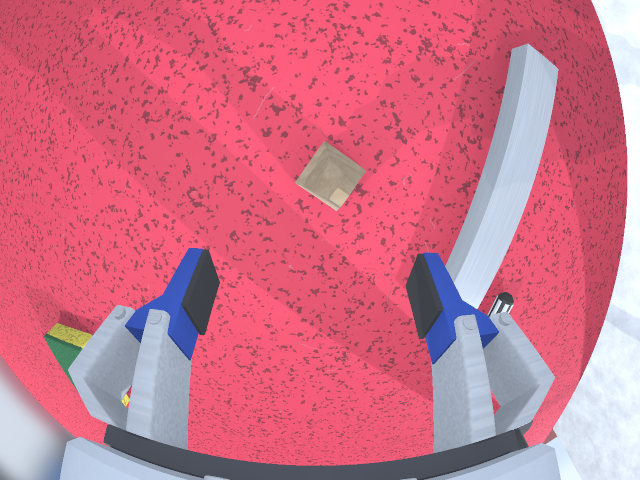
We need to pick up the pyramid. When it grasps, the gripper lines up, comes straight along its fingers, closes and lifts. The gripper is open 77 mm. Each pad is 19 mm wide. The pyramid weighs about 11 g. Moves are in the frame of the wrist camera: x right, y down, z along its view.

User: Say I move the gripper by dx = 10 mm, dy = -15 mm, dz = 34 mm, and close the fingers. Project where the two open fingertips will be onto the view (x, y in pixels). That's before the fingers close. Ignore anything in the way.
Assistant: (258, 231) and (407, 234)

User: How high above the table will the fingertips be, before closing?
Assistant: 22 mm

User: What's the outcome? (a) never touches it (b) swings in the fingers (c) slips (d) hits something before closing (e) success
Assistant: a

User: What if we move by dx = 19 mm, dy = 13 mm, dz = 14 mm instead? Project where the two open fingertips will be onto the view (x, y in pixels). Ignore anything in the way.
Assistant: (268, 294) and (436, 293)

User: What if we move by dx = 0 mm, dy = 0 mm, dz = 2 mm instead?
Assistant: (216, 266) and (409, 269)
